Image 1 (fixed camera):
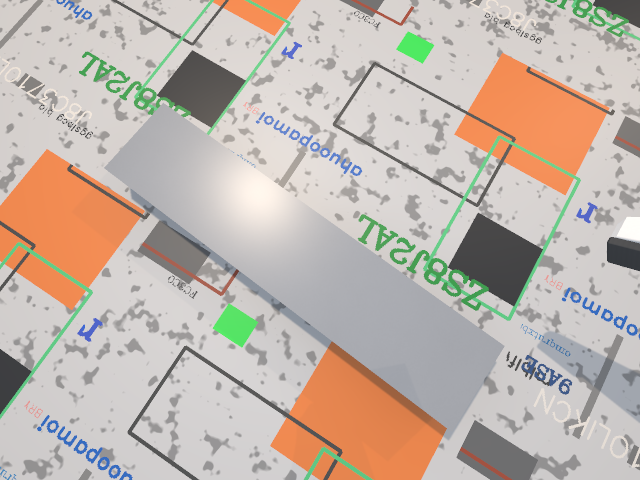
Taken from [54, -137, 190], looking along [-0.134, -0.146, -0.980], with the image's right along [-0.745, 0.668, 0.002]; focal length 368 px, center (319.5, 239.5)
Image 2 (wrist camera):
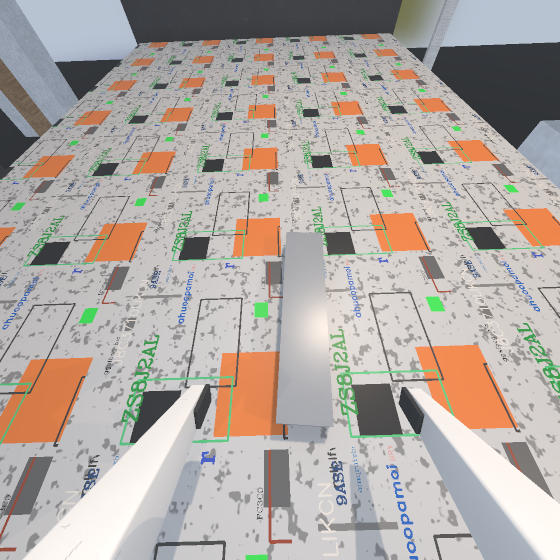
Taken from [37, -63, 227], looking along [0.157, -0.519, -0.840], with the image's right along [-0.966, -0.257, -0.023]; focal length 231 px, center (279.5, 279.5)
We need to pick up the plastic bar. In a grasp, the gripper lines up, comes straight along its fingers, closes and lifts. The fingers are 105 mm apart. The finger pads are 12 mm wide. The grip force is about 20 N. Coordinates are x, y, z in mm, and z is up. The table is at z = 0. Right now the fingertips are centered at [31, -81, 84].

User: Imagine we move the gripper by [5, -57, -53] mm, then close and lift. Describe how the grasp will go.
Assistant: The fingers miss it, and close on air.

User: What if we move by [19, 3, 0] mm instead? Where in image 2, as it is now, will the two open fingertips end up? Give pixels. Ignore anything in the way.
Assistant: [177, 387] and [363, 390]

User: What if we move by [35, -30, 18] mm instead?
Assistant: [169, 316] and [349, 317]

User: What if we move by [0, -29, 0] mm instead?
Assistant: [230, 342] and [399, 343]

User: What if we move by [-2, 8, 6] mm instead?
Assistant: [205, 408] and [409, 412]
